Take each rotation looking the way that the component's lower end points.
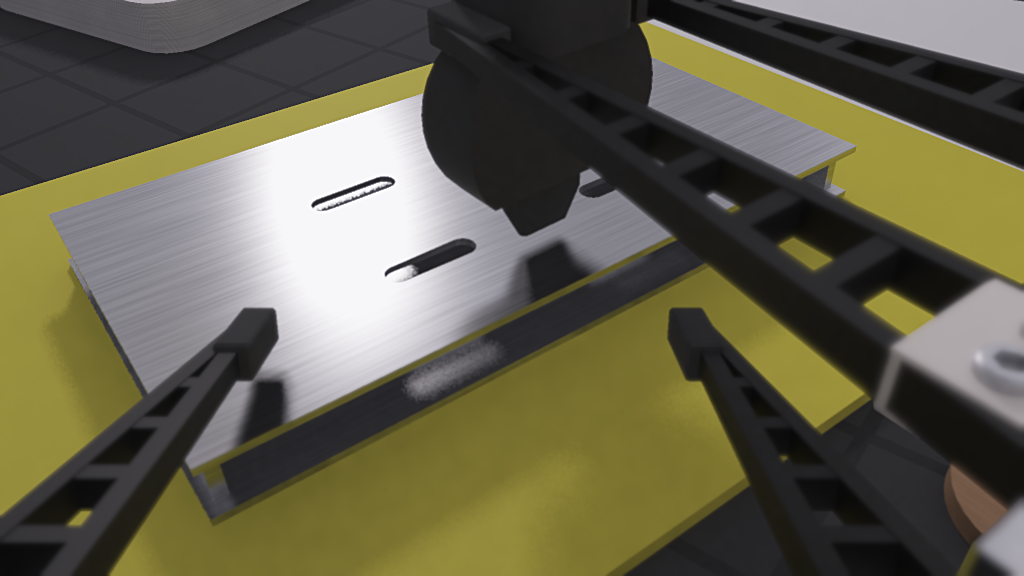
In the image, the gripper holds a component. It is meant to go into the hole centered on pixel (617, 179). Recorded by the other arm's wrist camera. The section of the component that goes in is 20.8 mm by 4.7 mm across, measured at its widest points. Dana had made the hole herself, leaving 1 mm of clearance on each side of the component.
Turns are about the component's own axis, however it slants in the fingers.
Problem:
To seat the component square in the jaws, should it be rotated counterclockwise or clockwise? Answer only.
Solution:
clockwise

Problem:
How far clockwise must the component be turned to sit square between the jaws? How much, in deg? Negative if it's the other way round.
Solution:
+2
